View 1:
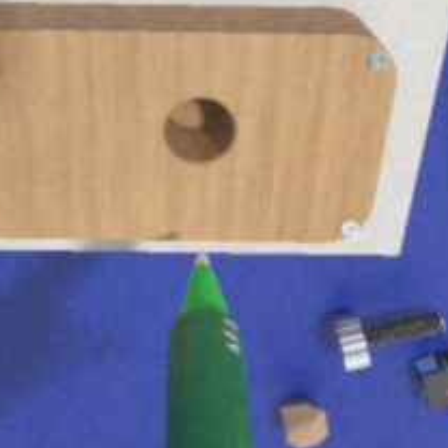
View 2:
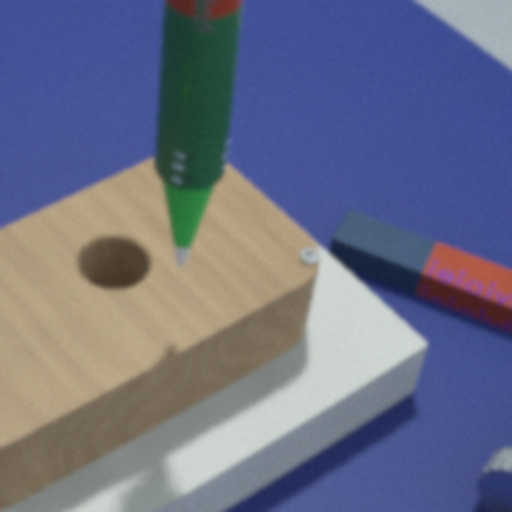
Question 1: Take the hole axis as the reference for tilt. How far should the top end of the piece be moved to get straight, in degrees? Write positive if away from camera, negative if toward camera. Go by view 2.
+2°
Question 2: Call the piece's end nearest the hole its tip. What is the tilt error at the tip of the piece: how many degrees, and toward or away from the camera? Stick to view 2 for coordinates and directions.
2° away from the camera
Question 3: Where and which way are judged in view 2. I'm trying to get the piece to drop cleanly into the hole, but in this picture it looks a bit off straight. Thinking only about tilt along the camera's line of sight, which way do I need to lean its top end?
Away from the camera
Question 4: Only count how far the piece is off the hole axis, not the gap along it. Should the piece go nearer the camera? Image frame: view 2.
No
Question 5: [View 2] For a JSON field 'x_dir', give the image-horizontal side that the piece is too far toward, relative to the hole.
right
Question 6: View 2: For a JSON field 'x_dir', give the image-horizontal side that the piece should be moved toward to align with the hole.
left
